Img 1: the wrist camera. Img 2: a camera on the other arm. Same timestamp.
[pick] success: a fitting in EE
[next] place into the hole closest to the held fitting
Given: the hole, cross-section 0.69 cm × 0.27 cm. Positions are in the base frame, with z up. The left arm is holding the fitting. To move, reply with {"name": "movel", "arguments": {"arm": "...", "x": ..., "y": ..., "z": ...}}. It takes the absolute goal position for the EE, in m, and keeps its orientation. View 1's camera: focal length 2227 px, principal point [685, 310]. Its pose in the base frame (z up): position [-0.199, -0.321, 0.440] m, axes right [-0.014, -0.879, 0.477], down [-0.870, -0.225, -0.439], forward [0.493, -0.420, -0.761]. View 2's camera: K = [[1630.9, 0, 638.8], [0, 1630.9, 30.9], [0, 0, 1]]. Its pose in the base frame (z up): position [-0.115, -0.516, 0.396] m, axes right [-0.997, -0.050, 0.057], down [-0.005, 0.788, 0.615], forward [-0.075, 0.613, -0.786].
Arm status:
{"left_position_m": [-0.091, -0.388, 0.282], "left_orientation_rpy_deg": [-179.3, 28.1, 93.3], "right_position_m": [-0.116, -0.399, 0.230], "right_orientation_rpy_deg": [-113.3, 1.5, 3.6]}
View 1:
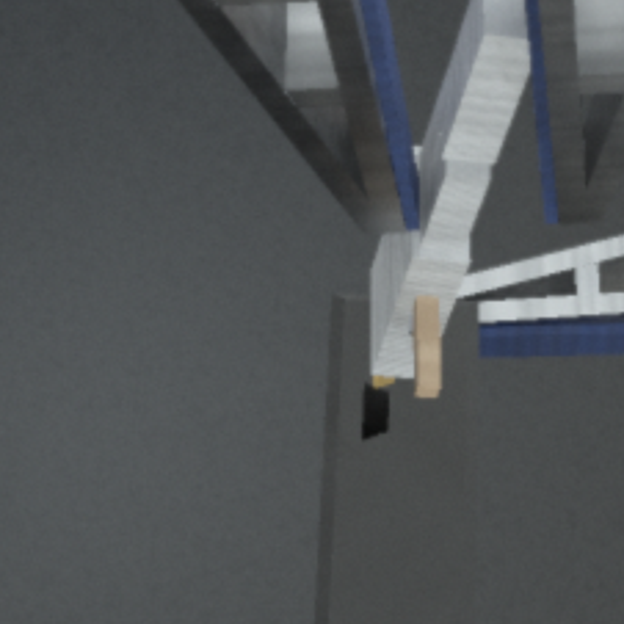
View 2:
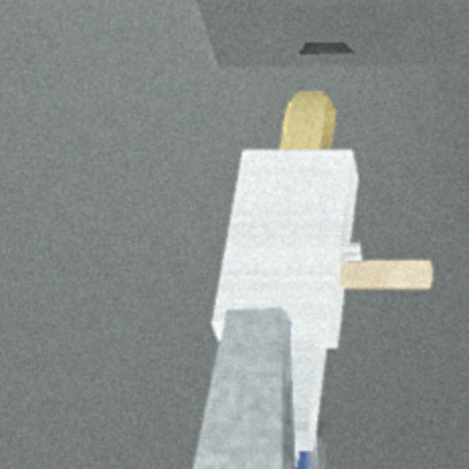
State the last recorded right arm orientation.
[-113.3, 1.5, 3.6]
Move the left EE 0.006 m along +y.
{"name": "movel", "arguments": {"arm": "left", "x": -0.091, "y": -0.382, "z": 0.282}}
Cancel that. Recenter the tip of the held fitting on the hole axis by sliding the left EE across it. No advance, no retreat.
{"name": "movel", "arguments": {"arm": "left", "x": -0.092, "y": -0.388, "z": 0.282}}
